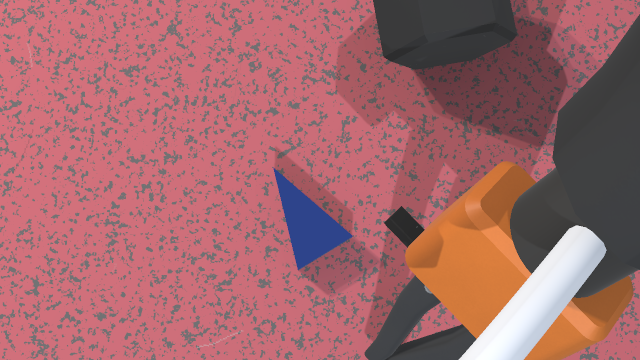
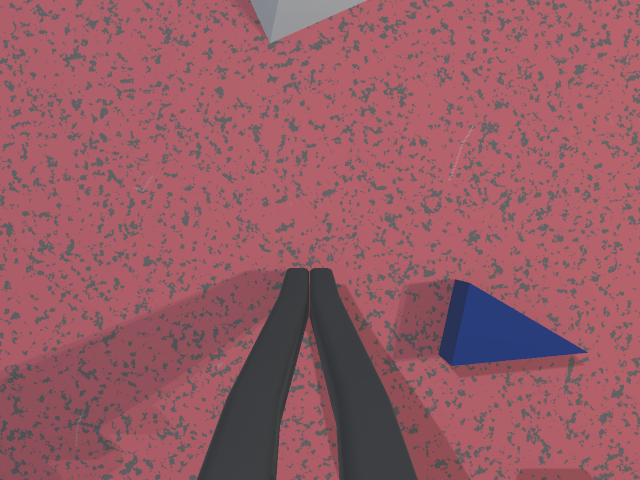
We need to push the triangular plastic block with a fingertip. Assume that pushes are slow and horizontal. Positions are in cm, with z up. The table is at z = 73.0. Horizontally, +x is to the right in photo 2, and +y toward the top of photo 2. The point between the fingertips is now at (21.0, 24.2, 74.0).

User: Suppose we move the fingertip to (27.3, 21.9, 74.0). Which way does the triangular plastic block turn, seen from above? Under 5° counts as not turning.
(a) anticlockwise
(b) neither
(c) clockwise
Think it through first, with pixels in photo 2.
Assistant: The push goes from (309, 281) to (467, 338).
In photo 2, it goes mostly right.
The center of mass is at (494, 329).
The push's line passes below the center of mass.
Pushing right, below the center of mass, turns it counterclockwise.
Answer: a

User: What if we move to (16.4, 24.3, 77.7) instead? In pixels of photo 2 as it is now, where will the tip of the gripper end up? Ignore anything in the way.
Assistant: (157, 291)

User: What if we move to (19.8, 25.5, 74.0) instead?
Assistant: (279, 248)

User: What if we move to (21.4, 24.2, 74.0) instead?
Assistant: (318, 281)
